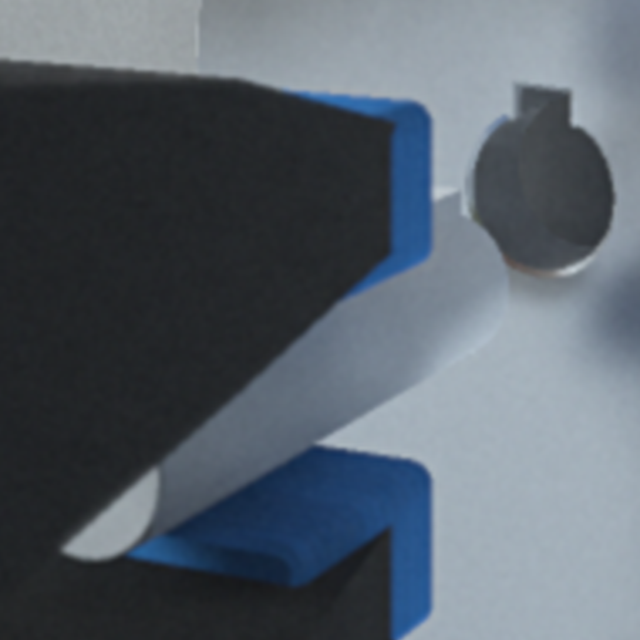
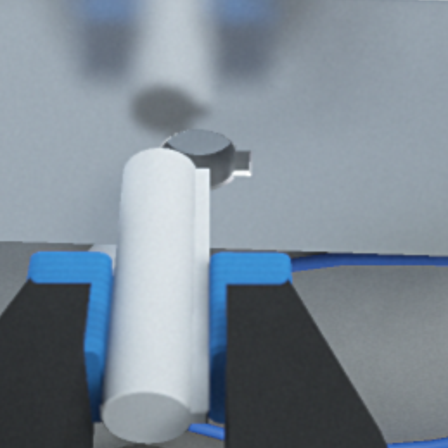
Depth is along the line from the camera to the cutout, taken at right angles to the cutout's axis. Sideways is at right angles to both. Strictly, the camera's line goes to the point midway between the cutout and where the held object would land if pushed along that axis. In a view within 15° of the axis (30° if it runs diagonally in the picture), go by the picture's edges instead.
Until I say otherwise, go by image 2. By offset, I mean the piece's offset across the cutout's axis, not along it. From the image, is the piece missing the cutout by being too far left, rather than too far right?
Yes
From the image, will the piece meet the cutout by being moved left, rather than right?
No
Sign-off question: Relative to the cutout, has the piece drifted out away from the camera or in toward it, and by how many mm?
In toward the camera, 4 mm
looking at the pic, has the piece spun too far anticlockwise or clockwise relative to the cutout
anticlockwise
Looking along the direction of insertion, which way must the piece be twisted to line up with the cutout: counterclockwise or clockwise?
clockwise
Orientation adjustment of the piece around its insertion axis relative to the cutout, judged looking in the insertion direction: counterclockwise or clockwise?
clockwise
